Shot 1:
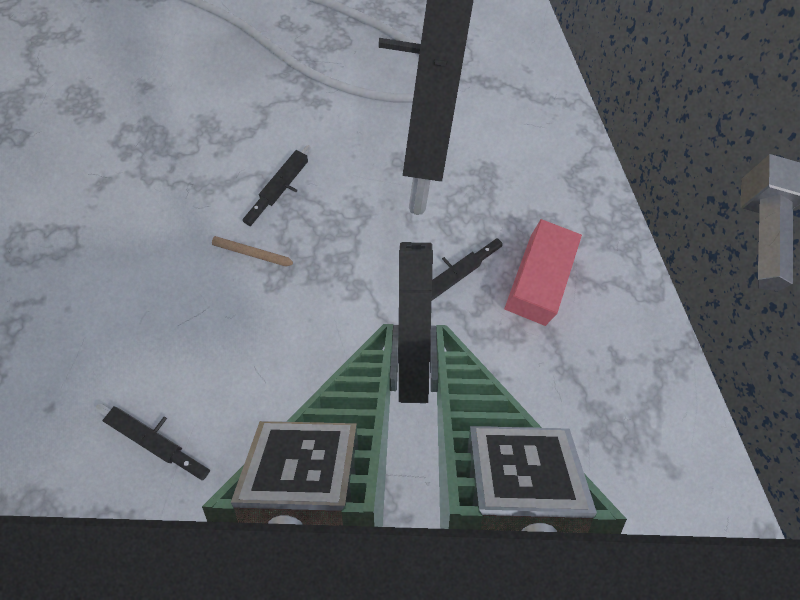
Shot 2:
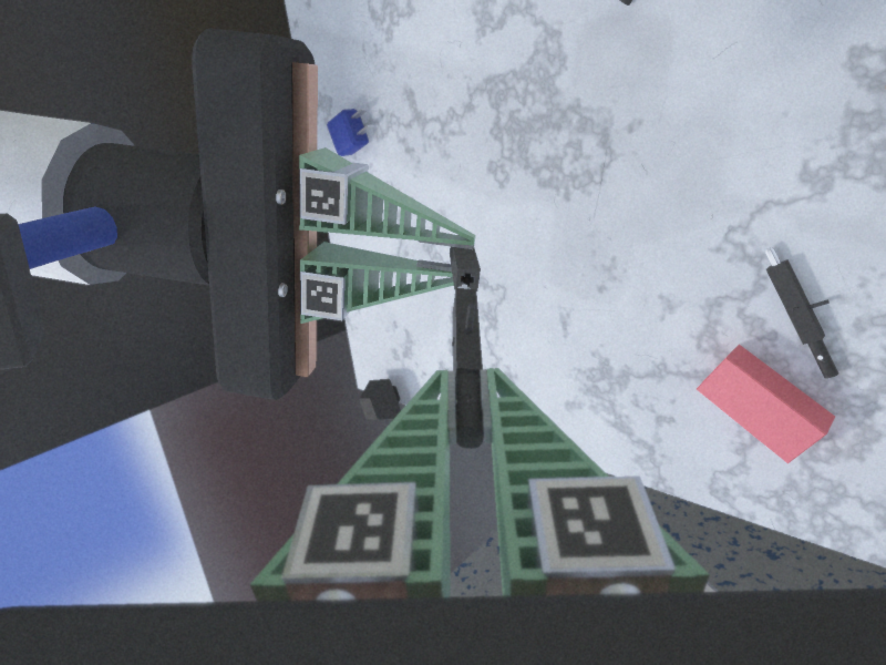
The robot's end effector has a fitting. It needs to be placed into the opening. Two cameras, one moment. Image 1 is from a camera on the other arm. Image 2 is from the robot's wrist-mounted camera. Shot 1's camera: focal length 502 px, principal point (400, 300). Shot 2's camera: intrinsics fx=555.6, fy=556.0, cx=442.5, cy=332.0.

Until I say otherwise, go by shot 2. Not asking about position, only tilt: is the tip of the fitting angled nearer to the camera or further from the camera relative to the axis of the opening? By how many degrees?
nearer, 7°
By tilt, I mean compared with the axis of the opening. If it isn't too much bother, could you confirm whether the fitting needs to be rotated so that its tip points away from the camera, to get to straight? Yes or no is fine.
Yes
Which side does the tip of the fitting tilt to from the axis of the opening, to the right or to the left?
right
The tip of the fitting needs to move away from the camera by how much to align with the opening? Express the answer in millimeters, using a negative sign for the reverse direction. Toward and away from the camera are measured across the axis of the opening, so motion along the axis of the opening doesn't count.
0.6
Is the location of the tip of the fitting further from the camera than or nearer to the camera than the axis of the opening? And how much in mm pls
nearer, 0.6 mm
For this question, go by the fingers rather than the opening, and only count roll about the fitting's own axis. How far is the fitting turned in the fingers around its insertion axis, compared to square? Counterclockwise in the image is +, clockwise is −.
-9°
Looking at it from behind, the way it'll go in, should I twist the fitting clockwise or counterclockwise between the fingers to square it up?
counterclockwise
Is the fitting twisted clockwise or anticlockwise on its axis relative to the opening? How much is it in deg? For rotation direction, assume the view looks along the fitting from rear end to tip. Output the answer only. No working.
0°
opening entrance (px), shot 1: (416, 246)
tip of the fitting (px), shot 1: (416, 213)
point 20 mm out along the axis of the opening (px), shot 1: (417, 159)
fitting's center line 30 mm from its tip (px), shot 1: (438, 69)
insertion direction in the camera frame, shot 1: [0.00, 0.92, 0.40]
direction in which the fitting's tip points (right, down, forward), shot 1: [-0.14, 0.90, 0.42]
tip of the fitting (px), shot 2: (463, 288)
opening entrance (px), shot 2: (467, 279)
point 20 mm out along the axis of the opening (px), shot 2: (472, 302)
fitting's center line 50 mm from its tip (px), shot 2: (467, 385)
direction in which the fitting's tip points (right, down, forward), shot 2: [0.01, -0.54, 0.84]
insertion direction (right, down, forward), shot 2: [-0.03, -0.42, 0.91]
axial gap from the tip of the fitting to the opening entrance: 8.4 mm
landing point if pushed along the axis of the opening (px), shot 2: (462, 279)
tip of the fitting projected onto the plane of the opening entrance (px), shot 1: (415, 248)
